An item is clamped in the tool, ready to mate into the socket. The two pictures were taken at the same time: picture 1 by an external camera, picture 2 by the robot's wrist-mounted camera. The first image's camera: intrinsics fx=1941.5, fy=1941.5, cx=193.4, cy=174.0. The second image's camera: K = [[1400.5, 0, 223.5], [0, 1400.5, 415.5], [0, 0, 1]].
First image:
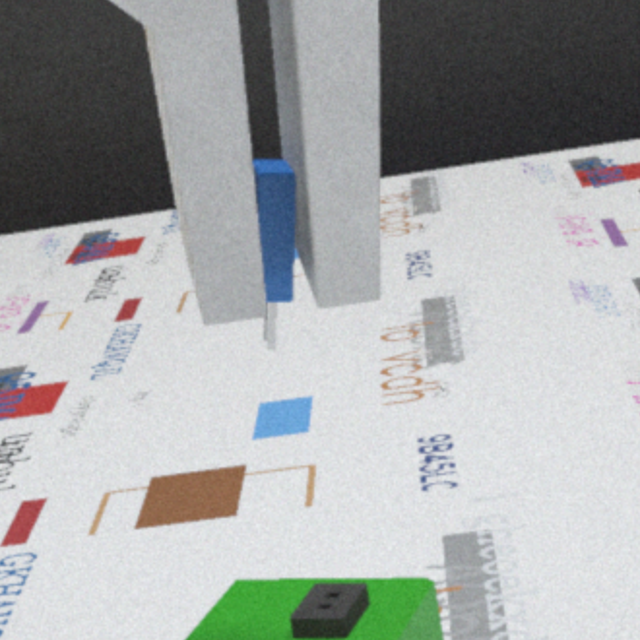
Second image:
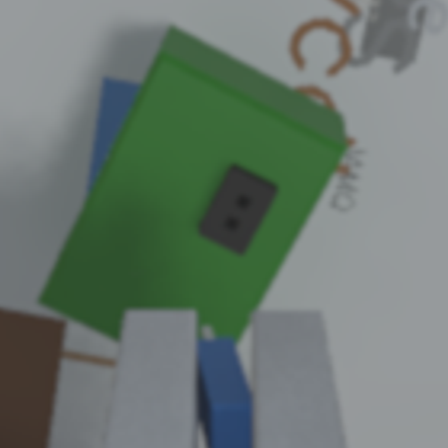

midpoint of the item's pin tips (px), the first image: (269, 344)
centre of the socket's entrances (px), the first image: (328, 600)
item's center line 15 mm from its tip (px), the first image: (272, 227)
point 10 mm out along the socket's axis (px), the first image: (316, 527)
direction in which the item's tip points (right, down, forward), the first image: [-0.01, 0.98, 0.22]
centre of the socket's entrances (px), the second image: (237, 213)
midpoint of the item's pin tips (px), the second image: (206, 343)
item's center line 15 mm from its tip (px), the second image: (223, 404)
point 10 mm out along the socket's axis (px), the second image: (234, 235)
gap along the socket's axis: 36.4 mm
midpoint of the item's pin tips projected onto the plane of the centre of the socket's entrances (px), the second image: (220, 246)
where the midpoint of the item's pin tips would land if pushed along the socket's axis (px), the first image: (316, 618)

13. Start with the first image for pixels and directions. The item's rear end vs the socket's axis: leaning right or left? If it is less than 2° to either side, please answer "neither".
right

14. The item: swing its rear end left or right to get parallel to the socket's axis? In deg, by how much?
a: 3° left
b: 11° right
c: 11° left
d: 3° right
c

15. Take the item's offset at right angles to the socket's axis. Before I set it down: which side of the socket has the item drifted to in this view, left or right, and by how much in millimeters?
Left, 2.0 millimeters

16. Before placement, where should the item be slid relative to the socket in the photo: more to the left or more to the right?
It should be slid more to the right.

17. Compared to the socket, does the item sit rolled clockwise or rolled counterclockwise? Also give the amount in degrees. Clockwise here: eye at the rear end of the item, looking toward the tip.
27° counterclockwise

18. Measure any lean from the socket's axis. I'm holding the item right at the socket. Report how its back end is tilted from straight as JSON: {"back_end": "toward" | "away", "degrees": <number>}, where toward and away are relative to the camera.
{"back_end": "toward", "degrees": 3}

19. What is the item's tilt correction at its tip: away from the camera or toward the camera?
The tip needs 3° toward the camera.

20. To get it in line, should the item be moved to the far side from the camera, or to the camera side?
To the far side from the camera, 5.1 mm.

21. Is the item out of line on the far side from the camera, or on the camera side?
On the camera side, 5.1 mm.

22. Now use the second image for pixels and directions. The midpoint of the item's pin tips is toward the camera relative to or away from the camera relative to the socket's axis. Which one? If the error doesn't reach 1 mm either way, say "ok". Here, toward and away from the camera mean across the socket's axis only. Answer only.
away

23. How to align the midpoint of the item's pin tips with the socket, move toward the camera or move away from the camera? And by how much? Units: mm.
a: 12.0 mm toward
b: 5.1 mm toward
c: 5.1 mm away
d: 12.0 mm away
b
